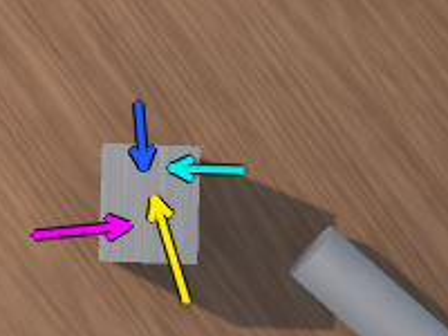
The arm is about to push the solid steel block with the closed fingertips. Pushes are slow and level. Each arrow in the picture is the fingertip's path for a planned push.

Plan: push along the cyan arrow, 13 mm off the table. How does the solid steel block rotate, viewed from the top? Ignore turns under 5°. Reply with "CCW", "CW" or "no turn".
CCW

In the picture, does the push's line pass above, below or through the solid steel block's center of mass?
Above it

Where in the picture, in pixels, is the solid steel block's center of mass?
(146, 203)

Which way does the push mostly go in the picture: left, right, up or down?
left
